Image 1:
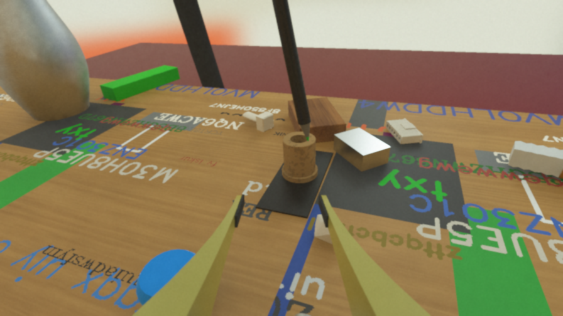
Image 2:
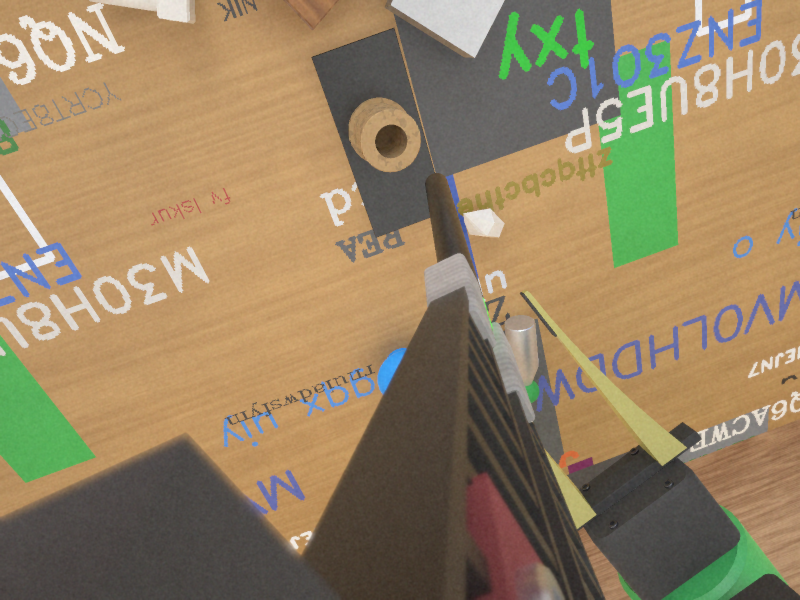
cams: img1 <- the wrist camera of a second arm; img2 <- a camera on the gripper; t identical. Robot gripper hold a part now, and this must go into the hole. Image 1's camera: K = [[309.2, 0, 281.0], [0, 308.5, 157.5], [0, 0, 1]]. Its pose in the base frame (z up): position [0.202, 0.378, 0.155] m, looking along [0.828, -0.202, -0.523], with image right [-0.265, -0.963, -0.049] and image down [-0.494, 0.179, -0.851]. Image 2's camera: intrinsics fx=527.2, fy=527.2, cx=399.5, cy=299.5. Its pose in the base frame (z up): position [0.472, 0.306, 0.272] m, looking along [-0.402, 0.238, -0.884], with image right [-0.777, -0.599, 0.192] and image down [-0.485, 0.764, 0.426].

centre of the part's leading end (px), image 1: [308, 140]
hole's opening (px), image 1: [299, 138]
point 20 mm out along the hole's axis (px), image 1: [298, 116]
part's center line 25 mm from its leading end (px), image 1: [301, 109]
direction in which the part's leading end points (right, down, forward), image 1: [0.22, 0.88, 0.43]
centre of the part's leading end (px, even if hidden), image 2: [434, 175]
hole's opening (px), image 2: [391, 141]
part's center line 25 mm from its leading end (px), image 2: [438, 191]
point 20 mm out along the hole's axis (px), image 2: [399, 149]
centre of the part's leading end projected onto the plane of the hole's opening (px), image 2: [429, 171]
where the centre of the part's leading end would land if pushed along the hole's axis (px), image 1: [308, 151]
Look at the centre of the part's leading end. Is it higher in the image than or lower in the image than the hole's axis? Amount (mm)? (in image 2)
lower, 14 mm
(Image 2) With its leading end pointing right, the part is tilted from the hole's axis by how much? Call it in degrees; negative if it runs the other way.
11
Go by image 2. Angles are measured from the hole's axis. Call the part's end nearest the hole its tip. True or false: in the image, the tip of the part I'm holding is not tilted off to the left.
True
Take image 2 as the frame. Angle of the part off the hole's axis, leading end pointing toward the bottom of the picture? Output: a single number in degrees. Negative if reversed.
-2
